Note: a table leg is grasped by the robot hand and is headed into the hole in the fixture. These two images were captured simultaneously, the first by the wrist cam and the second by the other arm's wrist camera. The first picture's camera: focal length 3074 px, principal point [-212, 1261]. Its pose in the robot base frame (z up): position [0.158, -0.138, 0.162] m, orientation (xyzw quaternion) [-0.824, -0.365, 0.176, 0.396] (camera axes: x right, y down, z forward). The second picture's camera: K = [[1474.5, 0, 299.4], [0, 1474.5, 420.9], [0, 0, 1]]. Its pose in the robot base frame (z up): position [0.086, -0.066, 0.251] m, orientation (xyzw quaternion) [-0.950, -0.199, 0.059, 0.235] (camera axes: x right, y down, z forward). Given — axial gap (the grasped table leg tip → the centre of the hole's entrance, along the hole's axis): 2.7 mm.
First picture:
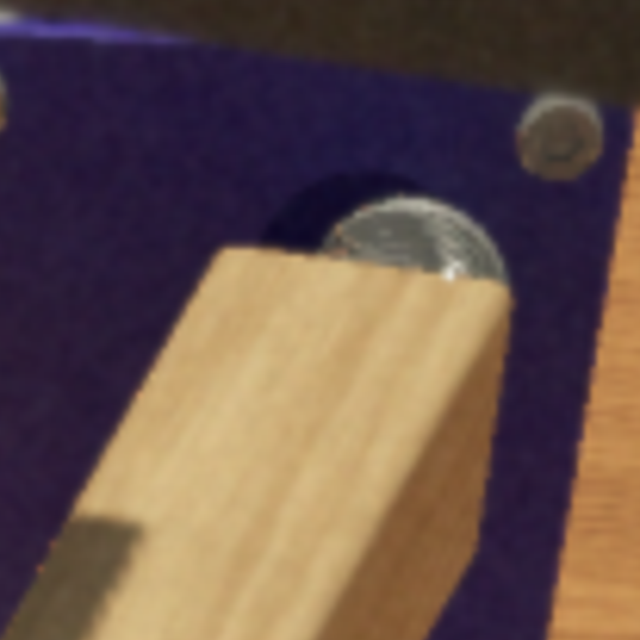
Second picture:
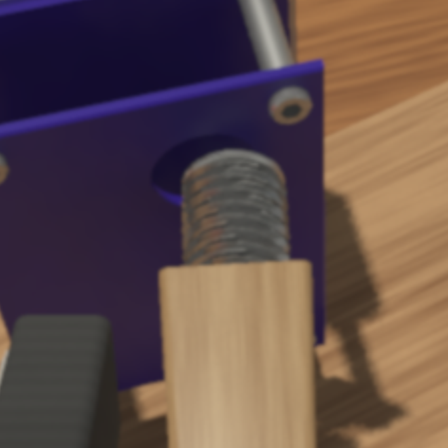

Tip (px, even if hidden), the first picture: [409, 296]
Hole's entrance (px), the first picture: [360, 277]
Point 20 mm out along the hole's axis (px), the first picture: [353, 378]
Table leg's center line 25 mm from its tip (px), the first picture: [337, 423]
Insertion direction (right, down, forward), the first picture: [0.17, -0.62, 0.77]
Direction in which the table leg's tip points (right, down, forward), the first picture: [0.35, -0.59, 0.73]
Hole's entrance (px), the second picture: [204, 171]
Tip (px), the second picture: [233, 180]
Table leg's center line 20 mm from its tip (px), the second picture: [238, 292]
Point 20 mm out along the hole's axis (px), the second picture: [234, 277]
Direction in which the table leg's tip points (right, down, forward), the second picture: [-0.05, -0.88, 0.46]
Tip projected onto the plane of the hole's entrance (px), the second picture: [229, 166]
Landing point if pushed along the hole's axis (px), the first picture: [410, 283]

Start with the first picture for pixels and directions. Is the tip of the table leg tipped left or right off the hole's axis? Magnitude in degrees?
11° right

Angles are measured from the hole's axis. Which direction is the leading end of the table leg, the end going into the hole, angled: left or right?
right

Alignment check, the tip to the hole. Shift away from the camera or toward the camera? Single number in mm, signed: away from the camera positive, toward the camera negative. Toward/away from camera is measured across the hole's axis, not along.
-1

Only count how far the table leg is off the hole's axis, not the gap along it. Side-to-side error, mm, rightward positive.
4 mm
